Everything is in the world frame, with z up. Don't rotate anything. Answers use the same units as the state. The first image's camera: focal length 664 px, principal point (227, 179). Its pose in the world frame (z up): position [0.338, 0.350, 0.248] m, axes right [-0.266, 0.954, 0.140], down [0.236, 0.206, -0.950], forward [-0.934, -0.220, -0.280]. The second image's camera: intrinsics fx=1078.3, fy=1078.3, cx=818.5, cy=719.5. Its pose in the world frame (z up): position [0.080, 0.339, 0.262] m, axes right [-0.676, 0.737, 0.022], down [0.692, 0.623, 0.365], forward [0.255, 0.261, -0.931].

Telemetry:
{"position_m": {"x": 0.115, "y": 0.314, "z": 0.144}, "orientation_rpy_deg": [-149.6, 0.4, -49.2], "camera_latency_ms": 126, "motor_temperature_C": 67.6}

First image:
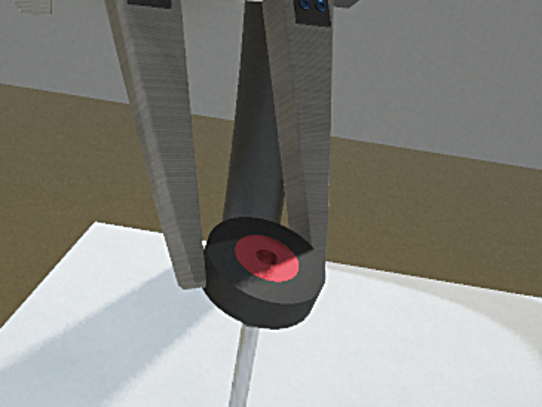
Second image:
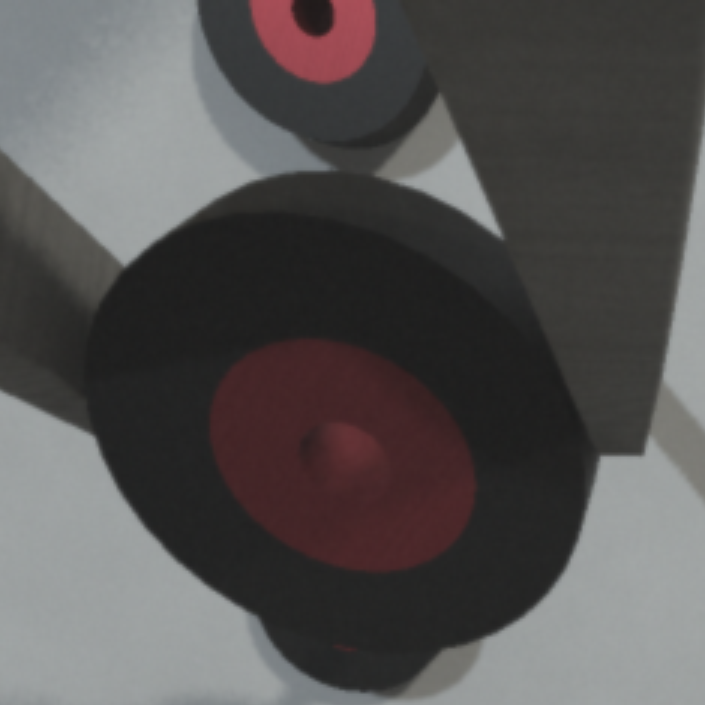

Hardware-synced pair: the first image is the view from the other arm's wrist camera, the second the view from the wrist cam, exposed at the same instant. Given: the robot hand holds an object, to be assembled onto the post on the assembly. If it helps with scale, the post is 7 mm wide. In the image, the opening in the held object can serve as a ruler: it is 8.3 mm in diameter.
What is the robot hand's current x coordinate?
0.115 m
